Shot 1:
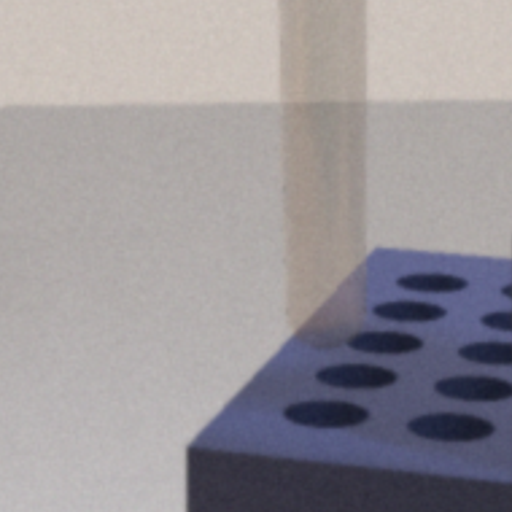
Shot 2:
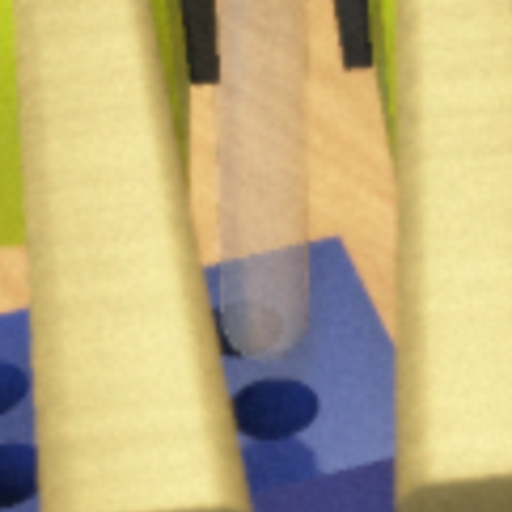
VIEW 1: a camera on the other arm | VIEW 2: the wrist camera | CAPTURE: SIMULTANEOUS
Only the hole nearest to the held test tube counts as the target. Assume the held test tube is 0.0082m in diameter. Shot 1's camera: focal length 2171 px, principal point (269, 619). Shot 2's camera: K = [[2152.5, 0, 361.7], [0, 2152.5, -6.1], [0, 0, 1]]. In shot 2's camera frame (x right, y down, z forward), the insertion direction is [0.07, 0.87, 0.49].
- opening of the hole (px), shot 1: (326, 414)
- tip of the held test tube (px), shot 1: (326, 346)
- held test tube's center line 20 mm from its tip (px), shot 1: (324, 148)
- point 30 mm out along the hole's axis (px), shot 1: (333, 115)
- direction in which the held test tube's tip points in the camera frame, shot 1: [0.02, 0.88, 0.47]
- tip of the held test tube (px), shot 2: (266, 350)
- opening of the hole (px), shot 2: (272, 408)
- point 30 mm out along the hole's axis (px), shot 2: (243, 143)
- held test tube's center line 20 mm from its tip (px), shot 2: (262, 171)
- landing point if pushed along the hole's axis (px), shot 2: (273, 409)
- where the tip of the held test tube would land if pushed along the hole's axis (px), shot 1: (324, 413)
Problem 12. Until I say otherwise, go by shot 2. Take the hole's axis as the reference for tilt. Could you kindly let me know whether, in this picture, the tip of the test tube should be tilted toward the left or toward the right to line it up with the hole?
The tip should be tilted toward the right.
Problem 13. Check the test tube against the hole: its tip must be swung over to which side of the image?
Right
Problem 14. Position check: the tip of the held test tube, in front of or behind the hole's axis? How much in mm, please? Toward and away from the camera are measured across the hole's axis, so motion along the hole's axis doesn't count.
in front, 0.2 mm
